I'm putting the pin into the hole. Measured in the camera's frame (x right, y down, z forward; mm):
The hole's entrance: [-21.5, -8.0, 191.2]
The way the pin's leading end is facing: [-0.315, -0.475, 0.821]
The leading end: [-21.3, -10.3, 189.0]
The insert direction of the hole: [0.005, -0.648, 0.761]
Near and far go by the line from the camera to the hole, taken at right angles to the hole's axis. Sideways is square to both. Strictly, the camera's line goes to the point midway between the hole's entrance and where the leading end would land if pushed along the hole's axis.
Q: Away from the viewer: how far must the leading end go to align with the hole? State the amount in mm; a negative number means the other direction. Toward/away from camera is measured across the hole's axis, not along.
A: 3.1
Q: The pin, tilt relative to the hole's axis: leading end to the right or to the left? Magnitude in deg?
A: 16.4° left
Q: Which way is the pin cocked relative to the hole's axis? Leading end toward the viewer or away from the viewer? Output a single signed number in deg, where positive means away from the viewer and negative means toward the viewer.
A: 13.7
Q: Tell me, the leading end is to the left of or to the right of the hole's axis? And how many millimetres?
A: 0.4 mm left
